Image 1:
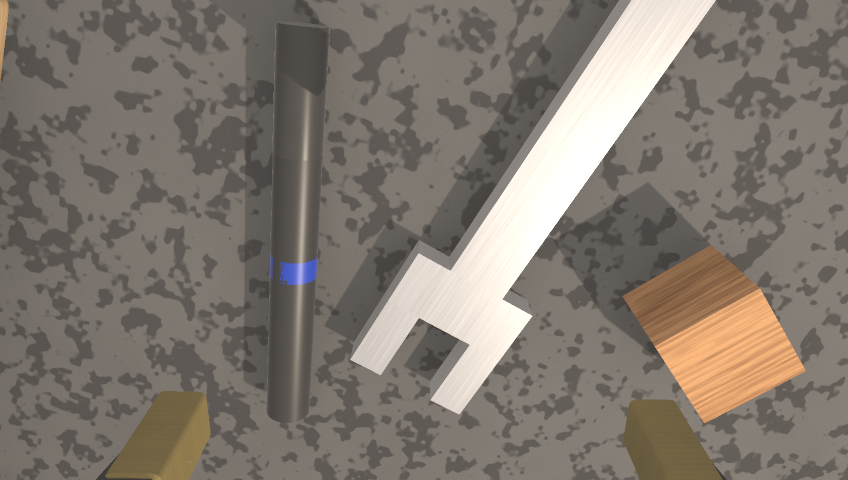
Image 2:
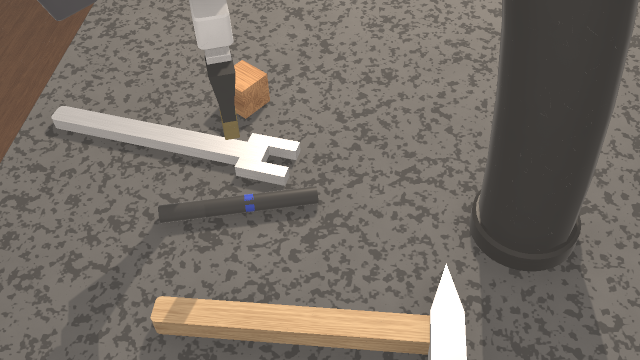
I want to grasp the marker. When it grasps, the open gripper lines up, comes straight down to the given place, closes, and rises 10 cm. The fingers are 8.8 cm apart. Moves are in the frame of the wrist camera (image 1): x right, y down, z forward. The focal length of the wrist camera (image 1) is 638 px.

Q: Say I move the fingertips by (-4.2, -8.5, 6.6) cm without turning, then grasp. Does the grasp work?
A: Yes
